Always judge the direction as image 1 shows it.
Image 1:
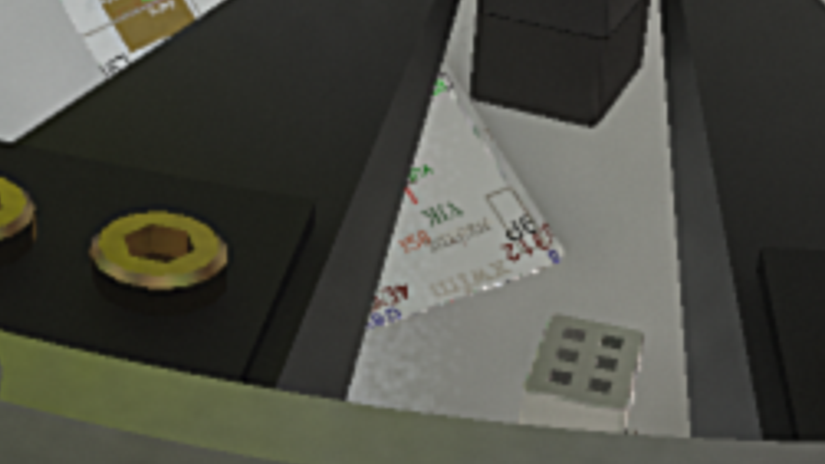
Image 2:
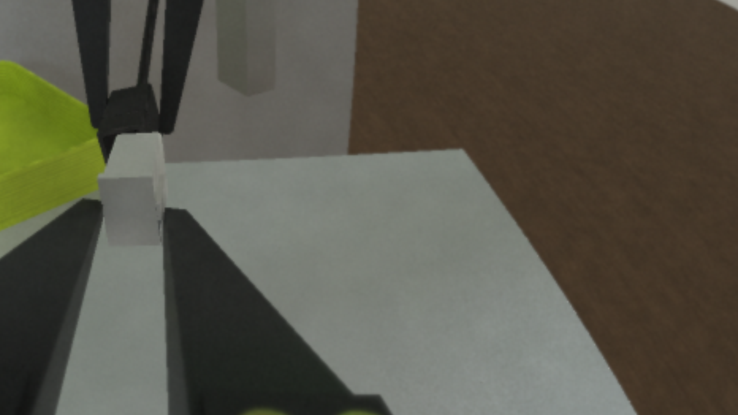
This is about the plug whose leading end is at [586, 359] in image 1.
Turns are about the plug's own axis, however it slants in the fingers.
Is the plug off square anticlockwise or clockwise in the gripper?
clockwise
